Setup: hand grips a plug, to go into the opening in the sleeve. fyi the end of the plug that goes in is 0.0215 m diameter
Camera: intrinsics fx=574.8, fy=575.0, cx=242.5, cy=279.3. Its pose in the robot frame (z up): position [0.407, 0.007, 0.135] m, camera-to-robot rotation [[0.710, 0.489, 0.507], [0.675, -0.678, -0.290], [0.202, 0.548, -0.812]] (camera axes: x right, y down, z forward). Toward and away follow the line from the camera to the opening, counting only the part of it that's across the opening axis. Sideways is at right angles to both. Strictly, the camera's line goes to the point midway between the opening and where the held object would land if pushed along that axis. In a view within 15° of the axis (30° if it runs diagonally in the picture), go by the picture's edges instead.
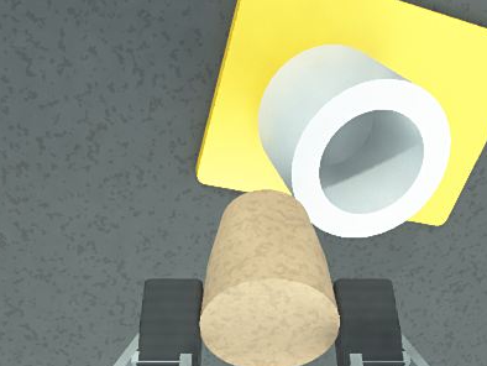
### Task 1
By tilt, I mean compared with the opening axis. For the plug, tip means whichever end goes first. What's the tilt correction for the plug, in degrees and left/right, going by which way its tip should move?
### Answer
16° left
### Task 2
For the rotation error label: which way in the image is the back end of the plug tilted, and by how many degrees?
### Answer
Left, 16°
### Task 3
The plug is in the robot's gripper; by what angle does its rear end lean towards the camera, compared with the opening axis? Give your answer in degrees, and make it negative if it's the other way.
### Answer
-2
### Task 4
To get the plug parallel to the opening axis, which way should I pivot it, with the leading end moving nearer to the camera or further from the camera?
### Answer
Further
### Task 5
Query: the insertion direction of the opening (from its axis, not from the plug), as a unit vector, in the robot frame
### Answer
[0.00, 0.00, -1.00]
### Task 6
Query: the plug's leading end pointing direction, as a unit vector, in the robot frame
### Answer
[0.02, 0.27, -0.96]
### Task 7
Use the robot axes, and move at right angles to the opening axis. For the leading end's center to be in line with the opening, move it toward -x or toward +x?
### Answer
+x
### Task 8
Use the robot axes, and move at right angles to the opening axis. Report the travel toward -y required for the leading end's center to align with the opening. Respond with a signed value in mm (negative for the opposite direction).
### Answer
-22.2
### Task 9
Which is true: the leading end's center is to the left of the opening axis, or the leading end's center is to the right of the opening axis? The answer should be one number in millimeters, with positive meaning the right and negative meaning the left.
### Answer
-23.9
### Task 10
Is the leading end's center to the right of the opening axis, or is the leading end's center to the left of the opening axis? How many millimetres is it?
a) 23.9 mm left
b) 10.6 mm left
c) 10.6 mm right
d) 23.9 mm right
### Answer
a
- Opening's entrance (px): (372, 164)
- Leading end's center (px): (264, 225)
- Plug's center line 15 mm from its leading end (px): (267, 279)
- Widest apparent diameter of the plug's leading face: 88 px
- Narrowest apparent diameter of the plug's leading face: 68 px
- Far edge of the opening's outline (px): (395, 202)
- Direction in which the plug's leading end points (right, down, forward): [0.00, -0.70, 0.71]
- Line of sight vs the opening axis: 33°
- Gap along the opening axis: 5.4 mm
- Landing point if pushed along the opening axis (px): (258, 213)
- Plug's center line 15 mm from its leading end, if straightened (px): (285, 266)
